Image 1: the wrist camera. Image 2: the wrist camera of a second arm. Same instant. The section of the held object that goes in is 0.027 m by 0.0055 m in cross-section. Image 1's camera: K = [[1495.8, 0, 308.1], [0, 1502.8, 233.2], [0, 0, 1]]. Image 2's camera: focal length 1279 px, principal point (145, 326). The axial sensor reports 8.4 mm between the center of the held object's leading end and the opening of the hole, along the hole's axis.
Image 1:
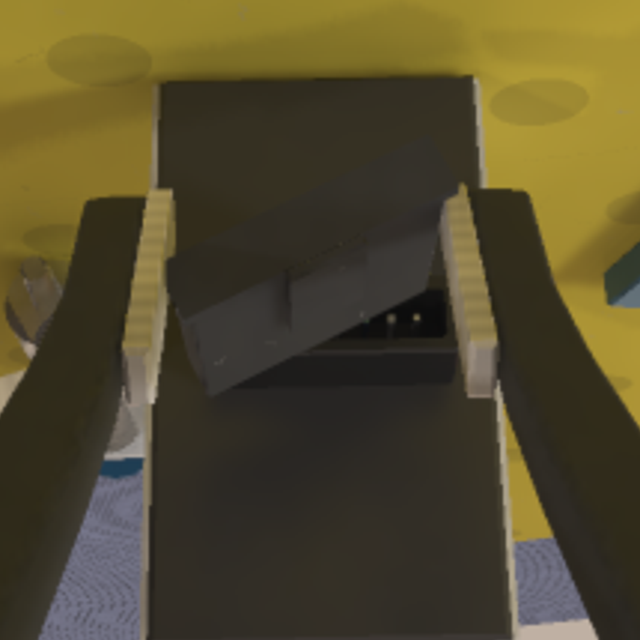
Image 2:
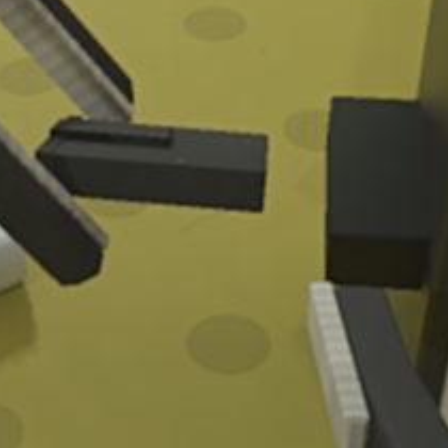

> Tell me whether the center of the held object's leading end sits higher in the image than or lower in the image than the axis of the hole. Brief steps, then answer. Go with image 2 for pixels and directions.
Leading end at (266, 171), hole at (327, 186)
Gap along the axis ≈ 8.4 mm
Pushed straight in, it lands at (329, 174)
Its miss has a component of 12.0 px toward the top of the picture
Scale that way ≈ 7.43 px/mm
Offset = 12.0 / 7.43 = 1.6 mm
So: higher
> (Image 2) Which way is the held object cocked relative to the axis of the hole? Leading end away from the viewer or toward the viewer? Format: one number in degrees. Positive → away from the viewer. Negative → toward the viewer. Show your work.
If it were straight, the held object would be seen about 90° from end-on
It's seen about 89° from end-on
Its back end leans 90 - 89 = 1° toward the viewer, so its leading end points away from the viewer
So: +1
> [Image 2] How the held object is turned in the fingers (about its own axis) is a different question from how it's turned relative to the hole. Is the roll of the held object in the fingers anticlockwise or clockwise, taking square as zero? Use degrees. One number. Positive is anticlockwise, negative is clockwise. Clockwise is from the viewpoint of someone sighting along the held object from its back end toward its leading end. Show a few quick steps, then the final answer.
Across its leading end, its midline runs from (264, 191) to (268, 151)
Square in the fingers, that would run from (264, 187) to (268, 155)
So it's rolled about 26° anticlockwise
So: +26
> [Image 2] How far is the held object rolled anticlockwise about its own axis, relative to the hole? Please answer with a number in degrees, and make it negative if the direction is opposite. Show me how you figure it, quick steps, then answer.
Across its leading end, its midline runs from (264, 191) to (268, 151)
Matched to the hole, that would run from (264, 187) to (268, 155)
So it's rolled about 26° anticlockwise
So: +26
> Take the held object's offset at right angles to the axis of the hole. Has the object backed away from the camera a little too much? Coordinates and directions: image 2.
No
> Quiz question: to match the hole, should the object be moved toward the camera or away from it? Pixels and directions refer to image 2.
Away from it
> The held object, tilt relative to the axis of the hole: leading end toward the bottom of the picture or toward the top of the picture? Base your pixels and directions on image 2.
down
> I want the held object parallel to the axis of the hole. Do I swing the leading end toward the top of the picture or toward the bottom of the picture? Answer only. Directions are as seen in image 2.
up
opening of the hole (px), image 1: (327, 315)
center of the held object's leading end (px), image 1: (308, 322)
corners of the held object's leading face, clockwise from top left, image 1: (186, 355), (403, 248), (427, 290), (208, 398)
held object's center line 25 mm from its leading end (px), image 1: (308, 241)
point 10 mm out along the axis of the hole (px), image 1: (328, 283)
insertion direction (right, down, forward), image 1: [0.01, 0.39, 0.92]
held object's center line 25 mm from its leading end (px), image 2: (82, 155)
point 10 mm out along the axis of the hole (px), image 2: (254, 182)
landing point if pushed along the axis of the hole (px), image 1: (308, 347)
